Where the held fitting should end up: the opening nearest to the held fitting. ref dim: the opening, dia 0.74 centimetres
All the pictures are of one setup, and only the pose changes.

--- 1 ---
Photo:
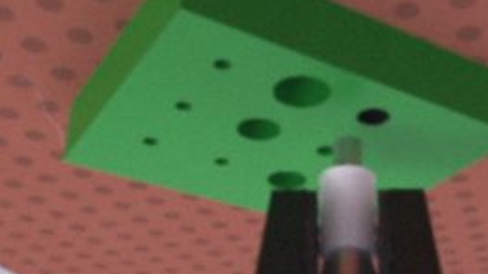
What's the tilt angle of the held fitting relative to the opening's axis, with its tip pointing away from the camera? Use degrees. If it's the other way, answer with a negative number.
3
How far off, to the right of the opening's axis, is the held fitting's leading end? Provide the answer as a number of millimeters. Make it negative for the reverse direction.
-6
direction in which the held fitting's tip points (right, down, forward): [0.01, -0.88, 0.47]

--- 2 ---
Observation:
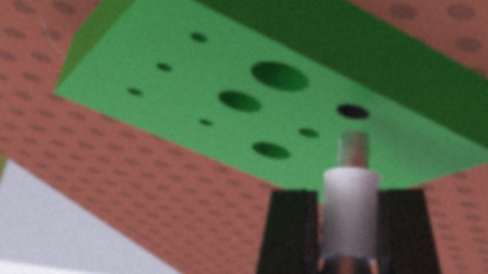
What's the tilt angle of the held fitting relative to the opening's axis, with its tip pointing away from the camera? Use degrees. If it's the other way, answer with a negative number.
-4
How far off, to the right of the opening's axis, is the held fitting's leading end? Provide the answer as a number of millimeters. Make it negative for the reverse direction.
2
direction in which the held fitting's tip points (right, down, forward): [0.07, -0.96, 0.25]

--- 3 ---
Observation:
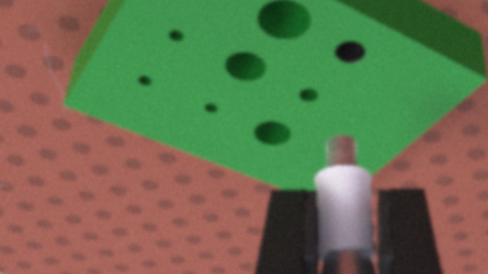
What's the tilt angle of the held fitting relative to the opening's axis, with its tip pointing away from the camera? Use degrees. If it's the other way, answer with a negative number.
-9
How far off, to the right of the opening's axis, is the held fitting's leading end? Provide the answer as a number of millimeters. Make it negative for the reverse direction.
-2
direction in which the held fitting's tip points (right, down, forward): [-0.04, -0.90, 0.44]

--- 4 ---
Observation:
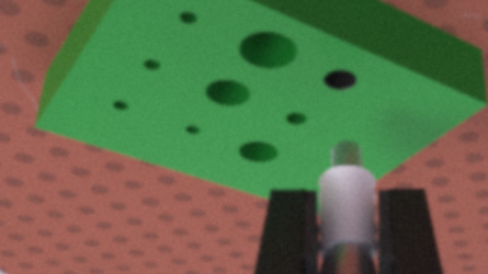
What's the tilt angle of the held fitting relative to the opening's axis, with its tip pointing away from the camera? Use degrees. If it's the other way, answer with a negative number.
7
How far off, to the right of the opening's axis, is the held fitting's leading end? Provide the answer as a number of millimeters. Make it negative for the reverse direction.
1
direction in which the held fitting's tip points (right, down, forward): [0.00, -0.82, 0.58]

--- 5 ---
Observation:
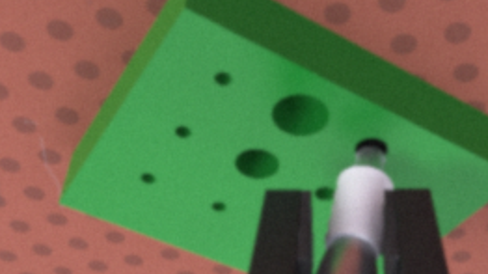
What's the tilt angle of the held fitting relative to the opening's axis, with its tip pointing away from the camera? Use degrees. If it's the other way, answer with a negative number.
3
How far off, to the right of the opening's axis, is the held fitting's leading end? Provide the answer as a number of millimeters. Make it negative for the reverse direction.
0
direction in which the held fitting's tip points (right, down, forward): [0.17, -0.73, 0.66]

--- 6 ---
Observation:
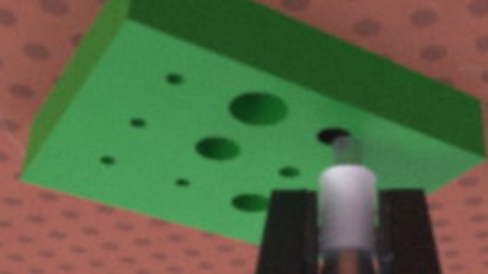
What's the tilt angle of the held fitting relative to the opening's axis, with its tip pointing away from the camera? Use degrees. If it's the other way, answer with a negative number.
0
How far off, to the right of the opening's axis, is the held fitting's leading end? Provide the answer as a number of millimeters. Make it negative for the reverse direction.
3
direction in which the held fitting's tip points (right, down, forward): [0.01, -0.88, 0.47]

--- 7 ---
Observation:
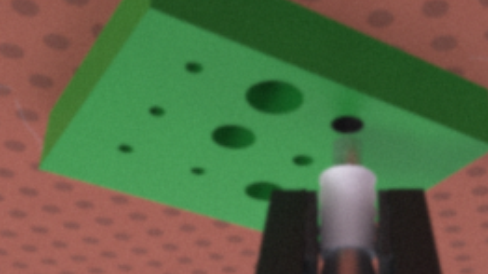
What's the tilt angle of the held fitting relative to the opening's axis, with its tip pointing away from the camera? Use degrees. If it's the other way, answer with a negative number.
0
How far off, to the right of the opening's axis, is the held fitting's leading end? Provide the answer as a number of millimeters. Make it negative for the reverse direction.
0
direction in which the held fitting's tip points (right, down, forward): [0.01, -0.88, 0.47]
